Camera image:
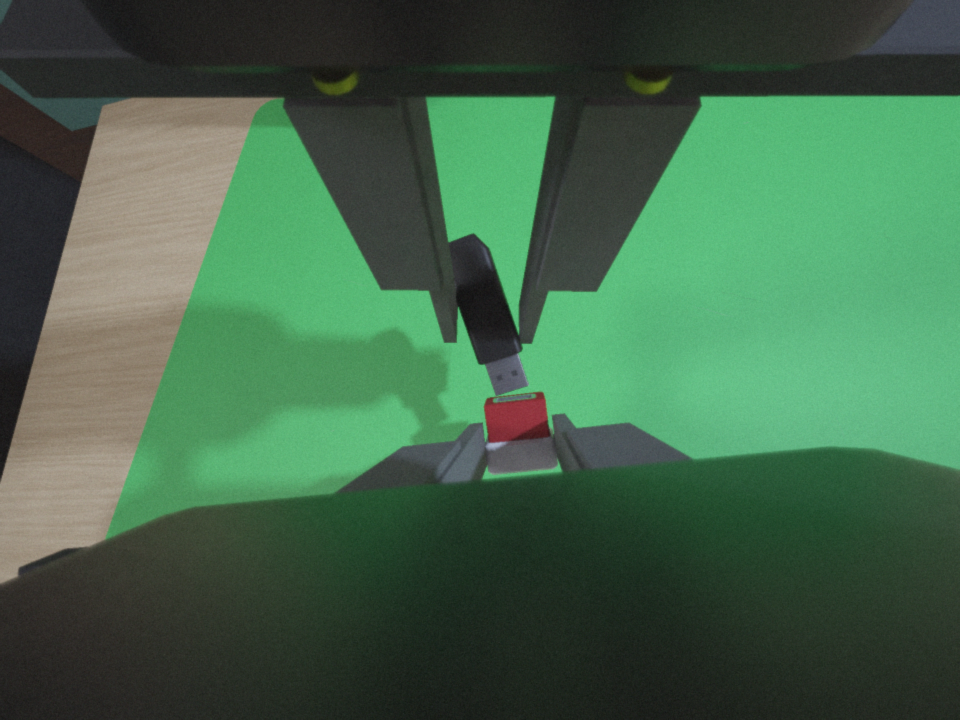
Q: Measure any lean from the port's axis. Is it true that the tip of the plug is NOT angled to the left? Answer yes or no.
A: yes
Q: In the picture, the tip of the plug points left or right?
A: right
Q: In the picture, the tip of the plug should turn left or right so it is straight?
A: left
